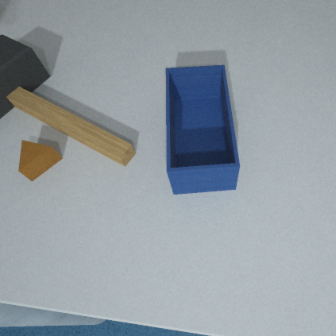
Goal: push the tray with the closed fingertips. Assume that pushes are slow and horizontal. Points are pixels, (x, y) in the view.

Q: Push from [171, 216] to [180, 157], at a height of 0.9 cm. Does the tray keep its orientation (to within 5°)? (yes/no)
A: no
